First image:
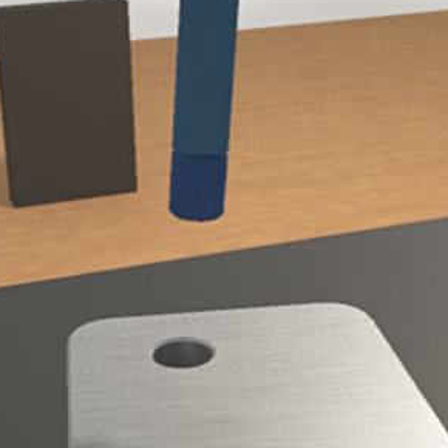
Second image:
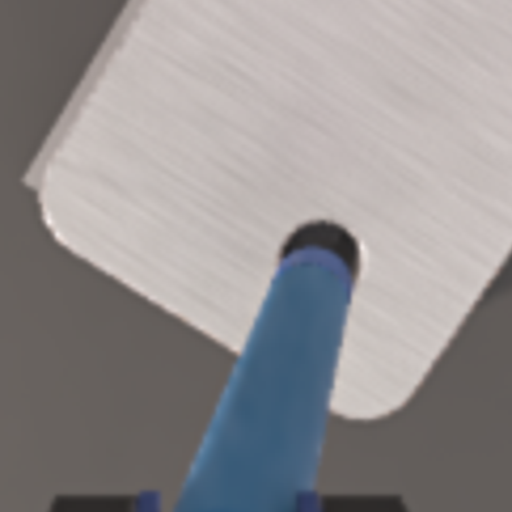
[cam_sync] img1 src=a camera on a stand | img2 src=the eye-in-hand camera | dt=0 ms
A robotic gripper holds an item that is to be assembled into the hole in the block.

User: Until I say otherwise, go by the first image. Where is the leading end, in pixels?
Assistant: (196, 215)
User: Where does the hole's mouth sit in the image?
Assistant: (182, 352)
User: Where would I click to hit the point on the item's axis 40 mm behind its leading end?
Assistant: (208, 13)
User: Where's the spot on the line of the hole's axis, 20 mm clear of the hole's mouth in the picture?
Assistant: (179, 265)
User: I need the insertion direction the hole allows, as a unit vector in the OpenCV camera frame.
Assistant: [0.04, 0.93, 0.35]
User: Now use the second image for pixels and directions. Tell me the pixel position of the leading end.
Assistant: (312, 286)
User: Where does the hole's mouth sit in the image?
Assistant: (321, 262)
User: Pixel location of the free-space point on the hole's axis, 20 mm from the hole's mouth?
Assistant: (328, 287)
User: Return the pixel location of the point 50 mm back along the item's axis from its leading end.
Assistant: (287, 369)
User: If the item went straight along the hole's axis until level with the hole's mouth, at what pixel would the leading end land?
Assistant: (304, 247)
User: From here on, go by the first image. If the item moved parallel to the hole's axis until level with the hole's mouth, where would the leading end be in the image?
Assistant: (199, 352)
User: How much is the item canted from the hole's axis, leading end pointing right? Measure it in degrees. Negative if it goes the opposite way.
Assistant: -5
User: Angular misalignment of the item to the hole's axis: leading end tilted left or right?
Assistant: left
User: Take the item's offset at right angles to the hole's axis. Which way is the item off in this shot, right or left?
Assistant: It's off to the right.
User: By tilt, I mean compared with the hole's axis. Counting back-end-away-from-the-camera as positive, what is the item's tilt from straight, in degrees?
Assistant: 3 degrees
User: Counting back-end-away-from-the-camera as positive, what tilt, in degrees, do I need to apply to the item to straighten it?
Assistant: -3 degrees
